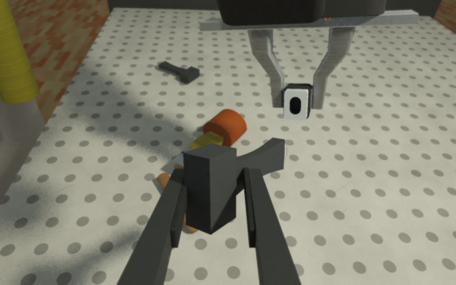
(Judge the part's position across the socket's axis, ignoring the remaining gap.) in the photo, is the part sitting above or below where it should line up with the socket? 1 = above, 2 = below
2
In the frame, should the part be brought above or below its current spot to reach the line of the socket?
Above
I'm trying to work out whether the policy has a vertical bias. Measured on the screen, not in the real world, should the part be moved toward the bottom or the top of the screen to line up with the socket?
Top
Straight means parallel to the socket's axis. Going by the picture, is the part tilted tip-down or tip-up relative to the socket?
tip-down
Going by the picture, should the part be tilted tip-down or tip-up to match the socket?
tip-up
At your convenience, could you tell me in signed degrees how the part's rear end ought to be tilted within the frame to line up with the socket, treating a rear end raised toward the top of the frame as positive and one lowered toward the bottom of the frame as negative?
-3°
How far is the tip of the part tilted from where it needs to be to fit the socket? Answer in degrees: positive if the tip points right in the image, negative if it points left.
+19°
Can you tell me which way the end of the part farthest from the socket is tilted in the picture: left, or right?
Left
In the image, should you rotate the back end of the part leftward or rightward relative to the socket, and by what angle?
Rightward, 19°
